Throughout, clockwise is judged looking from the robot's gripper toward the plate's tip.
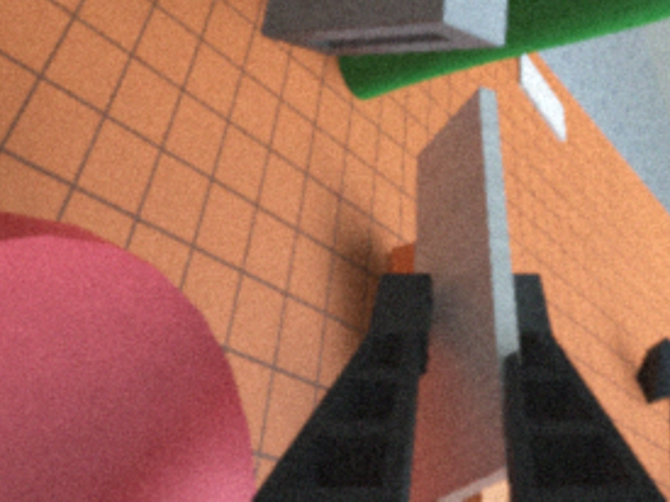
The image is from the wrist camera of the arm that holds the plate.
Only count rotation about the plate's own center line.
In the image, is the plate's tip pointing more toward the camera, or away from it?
away

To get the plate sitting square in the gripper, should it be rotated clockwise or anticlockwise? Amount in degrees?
anticlockwise, 29.2 deg

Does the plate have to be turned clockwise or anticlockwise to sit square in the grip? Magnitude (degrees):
anticlockwise, 29.2 deg
